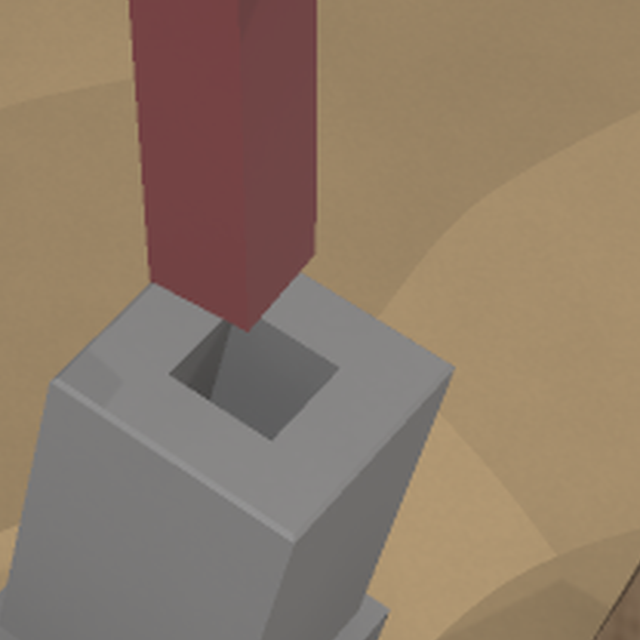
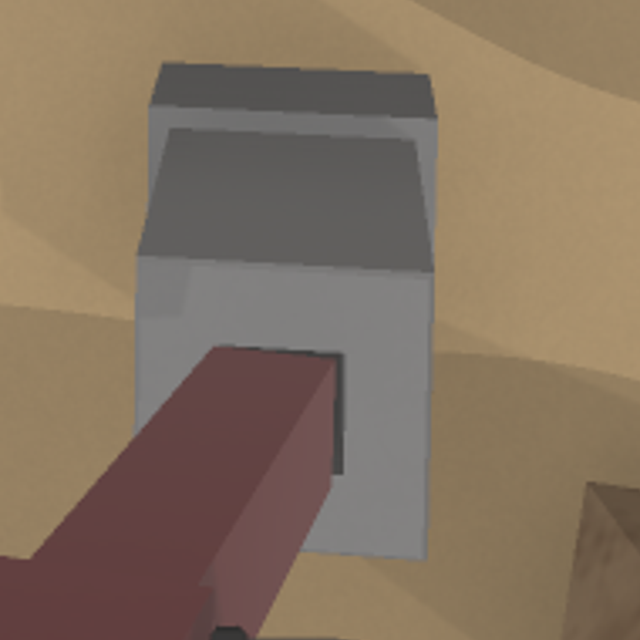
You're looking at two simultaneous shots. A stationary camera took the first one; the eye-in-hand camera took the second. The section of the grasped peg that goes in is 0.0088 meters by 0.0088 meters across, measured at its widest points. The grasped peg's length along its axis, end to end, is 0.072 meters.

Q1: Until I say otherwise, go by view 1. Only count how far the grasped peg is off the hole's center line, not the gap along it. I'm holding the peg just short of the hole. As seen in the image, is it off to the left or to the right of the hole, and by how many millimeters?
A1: To the left, 3.7 mm

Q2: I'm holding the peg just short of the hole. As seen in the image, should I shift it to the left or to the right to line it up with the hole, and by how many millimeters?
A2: To the right, 3.7 mm

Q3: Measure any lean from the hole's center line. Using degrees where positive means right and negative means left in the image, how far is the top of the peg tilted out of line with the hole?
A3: -11°

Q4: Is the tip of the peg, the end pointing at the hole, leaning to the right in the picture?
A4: Yes

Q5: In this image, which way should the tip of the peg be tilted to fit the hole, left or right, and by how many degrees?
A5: Left, 11 degrees

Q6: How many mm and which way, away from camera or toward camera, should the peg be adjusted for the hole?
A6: 1.0 mm toward the camera.

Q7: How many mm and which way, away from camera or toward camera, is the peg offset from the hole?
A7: 1.0 mm away from the camera.

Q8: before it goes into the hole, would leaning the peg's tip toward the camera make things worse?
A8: no

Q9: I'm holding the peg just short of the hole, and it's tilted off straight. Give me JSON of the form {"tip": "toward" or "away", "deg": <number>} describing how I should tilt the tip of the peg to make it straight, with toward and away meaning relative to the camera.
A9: {"tip": "toward", "deg": 5}

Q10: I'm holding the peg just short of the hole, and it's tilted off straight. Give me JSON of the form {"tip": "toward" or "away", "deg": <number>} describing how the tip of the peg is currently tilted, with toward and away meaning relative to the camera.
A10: {"tip": "away", "deg": 5}
